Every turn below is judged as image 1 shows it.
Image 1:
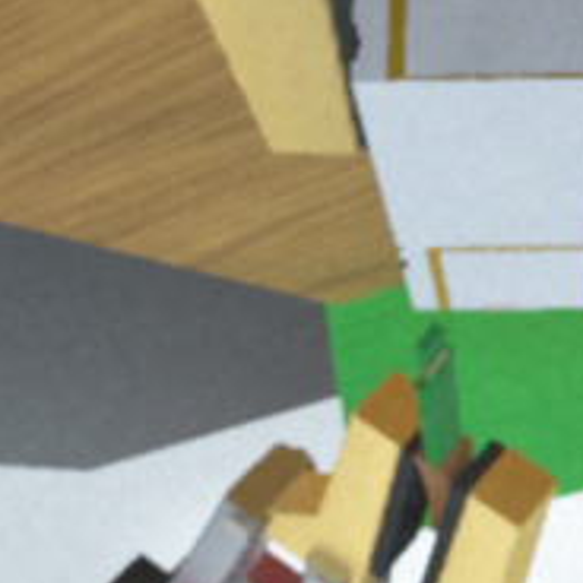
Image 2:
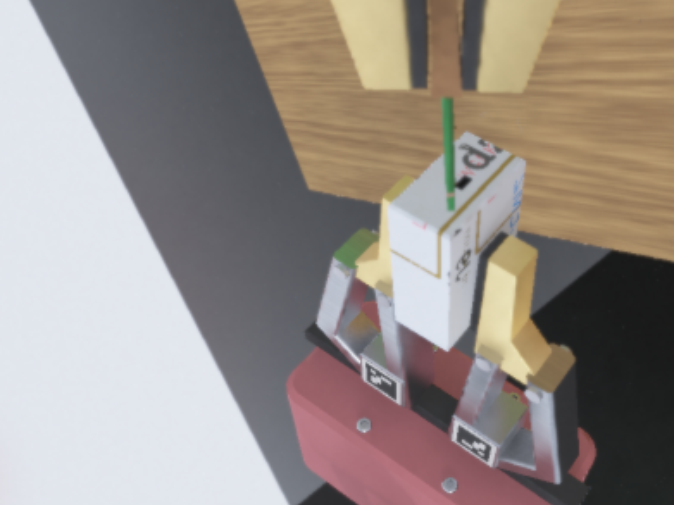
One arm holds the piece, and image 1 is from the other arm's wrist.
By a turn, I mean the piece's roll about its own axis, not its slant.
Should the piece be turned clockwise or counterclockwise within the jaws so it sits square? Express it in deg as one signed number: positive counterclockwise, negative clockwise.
0
